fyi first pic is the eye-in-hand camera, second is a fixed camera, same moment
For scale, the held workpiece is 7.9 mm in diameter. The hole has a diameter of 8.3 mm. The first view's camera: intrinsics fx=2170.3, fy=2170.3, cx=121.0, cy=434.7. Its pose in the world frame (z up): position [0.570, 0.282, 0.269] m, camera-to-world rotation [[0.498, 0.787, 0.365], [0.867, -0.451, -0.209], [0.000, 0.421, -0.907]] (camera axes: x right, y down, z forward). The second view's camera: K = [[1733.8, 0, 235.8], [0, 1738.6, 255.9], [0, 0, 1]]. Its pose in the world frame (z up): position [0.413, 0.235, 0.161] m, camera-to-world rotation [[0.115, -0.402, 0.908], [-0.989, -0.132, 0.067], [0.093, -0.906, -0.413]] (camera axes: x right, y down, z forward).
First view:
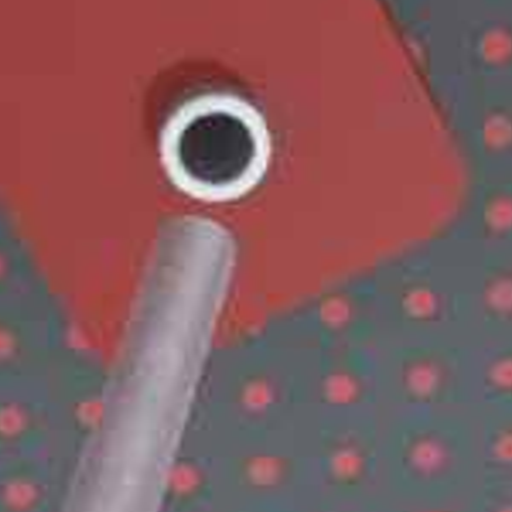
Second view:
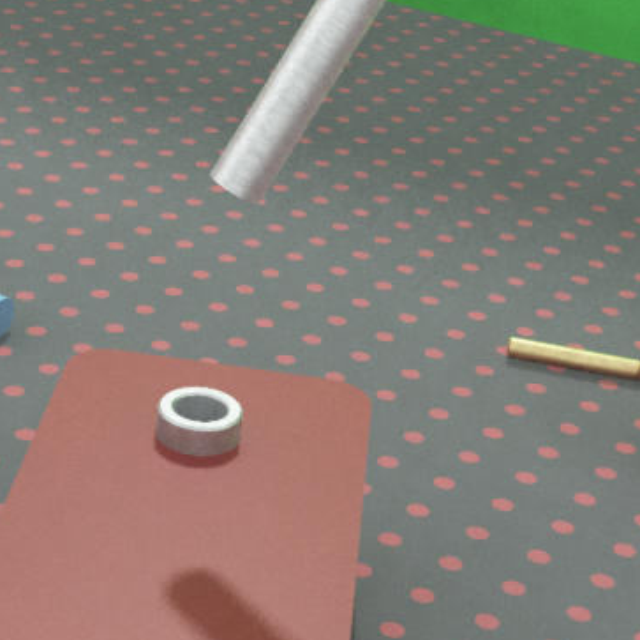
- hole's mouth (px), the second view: x=200, y=407
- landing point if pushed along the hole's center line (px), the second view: x=211, y=419
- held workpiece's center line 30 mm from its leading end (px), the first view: x=120, y=479
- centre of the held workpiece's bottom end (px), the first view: x=196, y=245
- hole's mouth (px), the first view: x=216, y=149
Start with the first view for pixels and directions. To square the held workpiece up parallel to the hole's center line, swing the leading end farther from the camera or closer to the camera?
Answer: farther
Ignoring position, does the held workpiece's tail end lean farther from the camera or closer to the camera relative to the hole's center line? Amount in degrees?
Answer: farther, 23°
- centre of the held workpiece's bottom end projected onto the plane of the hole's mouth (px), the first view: x=186, y=134
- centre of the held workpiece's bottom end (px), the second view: x=234, y=189
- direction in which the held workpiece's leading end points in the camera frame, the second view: [-0.52, 0.83, 0.18]
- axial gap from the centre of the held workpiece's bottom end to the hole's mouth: 0.0367 m
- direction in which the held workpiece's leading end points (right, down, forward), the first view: [0.25, -0.74, 0.62]
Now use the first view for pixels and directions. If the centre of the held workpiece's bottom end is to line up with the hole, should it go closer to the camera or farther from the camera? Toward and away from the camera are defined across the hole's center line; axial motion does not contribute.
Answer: farther
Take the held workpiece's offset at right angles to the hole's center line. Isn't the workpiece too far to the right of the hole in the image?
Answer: No
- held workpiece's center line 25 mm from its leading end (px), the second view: x=330, y=34
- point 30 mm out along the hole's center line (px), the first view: x=227, y=239
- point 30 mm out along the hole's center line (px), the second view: x=218, y=222
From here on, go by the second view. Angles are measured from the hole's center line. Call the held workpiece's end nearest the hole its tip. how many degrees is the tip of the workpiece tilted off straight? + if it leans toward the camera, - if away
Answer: +13°
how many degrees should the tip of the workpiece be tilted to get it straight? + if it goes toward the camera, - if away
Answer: -13°
